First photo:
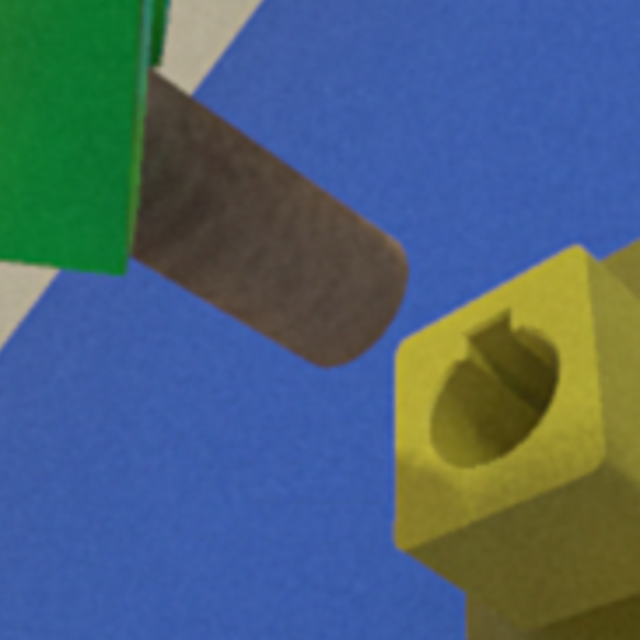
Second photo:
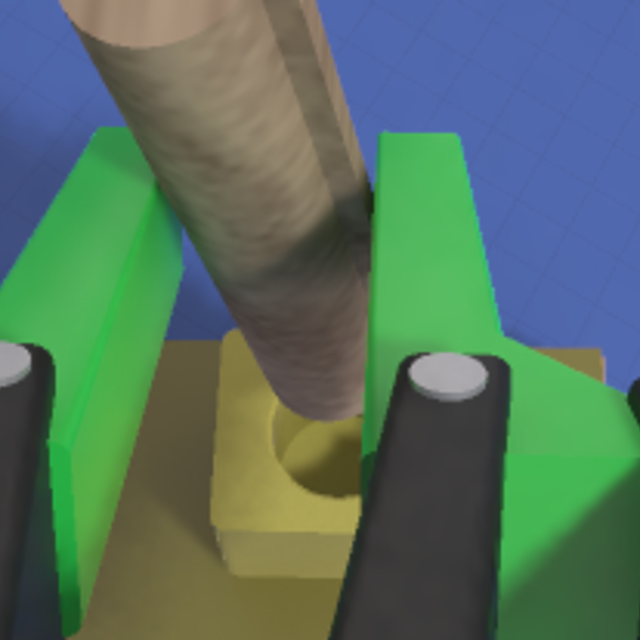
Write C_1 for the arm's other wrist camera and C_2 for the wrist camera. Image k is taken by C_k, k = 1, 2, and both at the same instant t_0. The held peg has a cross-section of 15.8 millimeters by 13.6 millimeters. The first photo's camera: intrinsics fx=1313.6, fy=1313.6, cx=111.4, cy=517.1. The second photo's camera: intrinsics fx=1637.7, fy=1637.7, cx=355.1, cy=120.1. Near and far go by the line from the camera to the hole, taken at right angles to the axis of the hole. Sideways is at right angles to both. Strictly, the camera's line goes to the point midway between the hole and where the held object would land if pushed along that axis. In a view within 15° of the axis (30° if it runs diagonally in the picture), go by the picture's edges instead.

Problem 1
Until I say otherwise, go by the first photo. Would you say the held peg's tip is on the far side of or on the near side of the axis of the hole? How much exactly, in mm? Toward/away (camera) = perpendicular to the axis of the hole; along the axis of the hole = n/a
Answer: 0.0 mm

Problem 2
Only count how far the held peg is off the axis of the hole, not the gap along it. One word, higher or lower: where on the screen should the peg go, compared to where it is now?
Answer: higher

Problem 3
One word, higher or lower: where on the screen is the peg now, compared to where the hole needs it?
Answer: lower

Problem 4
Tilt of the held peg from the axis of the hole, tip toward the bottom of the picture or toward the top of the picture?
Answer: Up

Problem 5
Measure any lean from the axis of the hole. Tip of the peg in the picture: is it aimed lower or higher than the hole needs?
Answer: higher

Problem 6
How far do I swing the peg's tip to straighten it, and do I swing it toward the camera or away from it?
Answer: 6°, toward the camera
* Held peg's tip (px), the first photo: (349, 300)
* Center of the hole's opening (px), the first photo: (488, 397)
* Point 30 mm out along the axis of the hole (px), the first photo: (282, 234)
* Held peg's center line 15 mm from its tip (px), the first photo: (235, 227)
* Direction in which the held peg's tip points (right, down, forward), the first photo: [0.76, 0.33, 0.56]
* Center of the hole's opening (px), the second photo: (339, 428)
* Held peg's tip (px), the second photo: (330, 358)
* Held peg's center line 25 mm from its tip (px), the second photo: (287, 259)
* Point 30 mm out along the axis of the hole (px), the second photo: (332, 328)
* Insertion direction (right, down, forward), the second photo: [0.01, 0.49, 0.87]
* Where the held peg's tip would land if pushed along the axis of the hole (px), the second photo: (335, 422)
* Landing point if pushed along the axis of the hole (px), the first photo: (482, 404)

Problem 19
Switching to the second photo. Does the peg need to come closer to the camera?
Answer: Yes.
